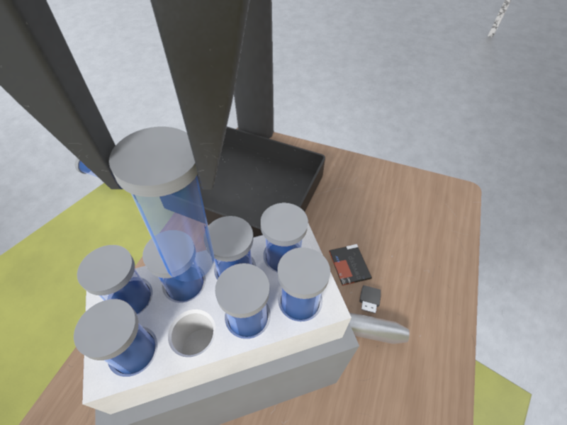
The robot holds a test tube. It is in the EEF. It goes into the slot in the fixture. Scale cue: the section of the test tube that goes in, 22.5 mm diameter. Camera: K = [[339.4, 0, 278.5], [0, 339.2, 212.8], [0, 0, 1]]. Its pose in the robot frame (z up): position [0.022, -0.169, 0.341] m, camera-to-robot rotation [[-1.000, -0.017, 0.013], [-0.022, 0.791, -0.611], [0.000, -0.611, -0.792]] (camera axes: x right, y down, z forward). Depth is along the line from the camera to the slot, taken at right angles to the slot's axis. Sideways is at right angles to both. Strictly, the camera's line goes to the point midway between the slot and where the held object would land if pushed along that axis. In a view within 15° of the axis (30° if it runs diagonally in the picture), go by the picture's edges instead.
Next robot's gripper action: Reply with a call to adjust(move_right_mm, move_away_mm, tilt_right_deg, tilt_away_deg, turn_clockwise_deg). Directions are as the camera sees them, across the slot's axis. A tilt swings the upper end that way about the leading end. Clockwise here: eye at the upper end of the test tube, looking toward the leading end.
adjust(-14.9, -9.4, -2, 1, 0)
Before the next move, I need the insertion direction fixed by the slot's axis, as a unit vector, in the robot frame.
[0.00, 0.00, -1.00]
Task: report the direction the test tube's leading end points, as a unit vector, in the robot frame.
[0.04, 0.00, -1.00]
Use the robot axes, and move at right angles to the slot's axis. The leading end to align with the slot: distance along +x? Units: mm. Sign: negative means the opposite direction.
7.2
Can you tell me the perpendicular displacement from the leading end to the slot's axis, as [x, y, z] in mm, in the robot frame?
[7.2, 16.1, 0.0]
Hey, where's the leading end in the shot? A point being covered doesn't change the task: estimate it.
[190, 260]
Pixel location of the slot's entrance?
[191, 332]
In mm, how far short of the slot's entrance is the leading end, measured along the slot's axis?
53.2 mm
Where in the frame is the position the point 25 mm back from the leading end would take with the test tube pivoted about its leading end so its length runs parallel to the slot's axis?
[177, 230]
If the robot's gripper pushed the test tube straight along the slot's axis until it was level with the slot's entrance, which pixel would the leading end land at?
[208, 305]
